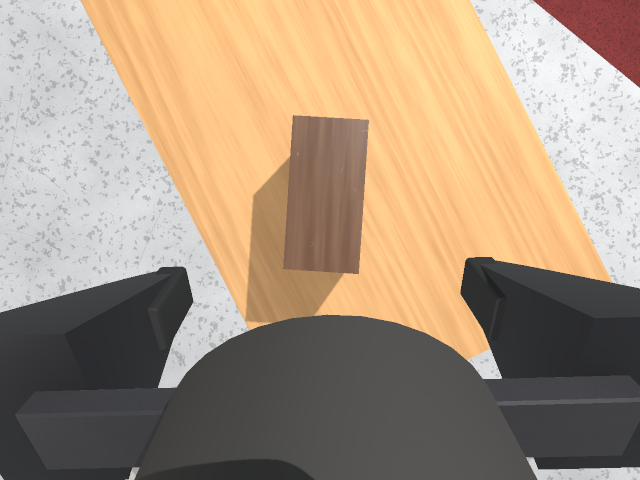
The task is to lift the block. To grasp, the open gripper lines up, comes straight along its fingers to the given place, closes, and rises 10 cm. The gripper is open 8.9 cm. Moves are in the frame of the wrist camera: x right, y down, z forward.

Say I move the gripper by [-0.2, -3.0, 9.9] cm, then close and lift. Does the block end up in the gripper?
Yes
